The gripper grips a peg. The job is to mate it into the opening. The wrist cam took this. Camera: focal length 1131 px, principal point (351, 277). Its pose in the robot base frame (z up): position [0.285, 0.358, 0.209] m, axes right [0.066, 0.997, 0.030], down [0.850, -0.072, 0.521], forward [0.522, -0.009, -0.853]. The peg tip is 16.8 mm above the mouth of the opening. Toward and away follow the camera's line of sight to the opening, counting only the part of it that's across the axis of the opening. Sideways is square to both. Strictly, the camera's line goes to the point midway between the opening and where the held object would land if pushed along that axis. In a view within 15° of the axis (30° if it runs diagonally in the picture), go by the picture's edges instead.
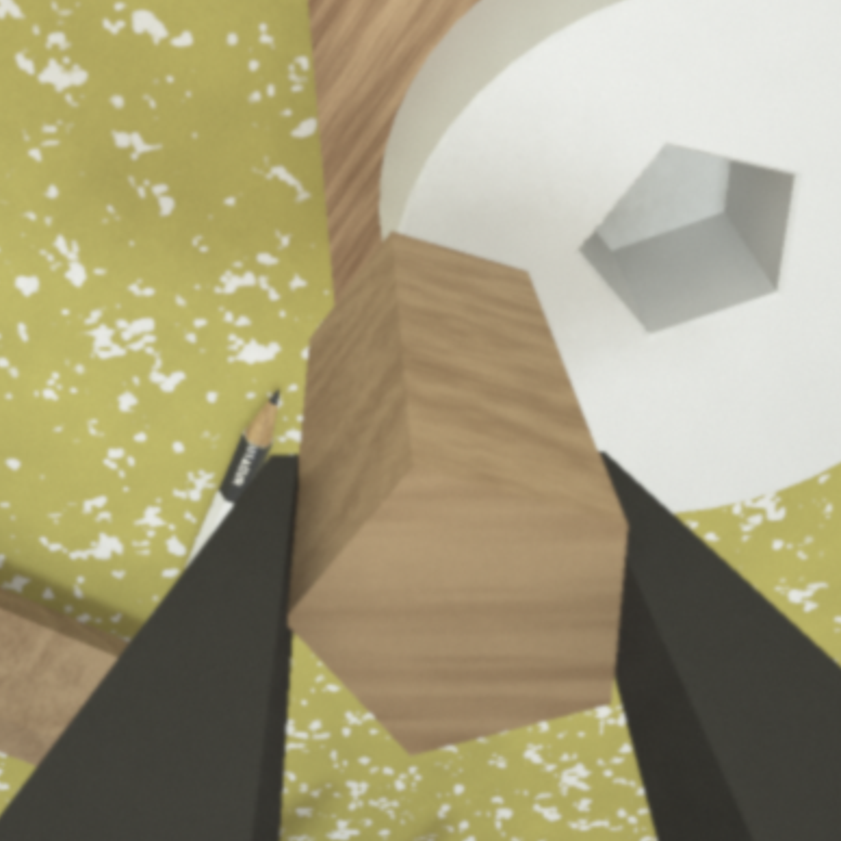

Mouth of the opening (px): (694, 244)
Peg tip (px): (428, 337)
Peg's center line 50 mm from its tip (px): (454, 517)
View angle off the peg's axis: 25°
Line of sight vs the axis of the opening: 35°
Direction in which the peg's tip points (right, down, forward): [0.00, -0.37, 0.93]
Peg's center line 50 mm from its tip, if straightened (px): (465, 575)
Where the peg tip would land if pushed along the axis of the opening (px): (419, 281)
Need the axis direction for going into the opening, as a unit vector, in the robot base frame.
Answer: [0.00, 0.00, -1.00]
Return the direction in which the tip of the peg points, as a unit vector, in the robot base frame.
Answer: [0.17, 0.02, -0.98]
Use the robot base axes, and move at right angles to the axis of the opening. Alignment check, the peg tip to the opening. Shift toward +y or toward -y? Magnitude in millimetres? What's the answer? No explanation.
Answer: +y, 46.2 mm
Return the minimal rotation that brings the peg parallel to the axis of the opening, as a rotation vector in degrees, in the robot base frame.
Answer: [-1, 10, 0]
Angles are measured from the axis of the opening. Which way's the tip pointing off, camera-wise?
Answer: Away from the camera.
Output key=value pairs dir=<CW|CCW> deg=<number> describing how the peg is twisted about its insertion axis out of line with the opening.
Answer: dir=CW deg=3
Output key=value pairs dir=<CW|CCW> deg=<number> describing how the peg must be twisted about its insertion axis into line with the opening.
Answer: dir=CCW deg=3
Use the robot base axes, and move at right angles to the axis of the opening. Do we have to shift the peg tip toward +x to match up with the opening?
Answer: No
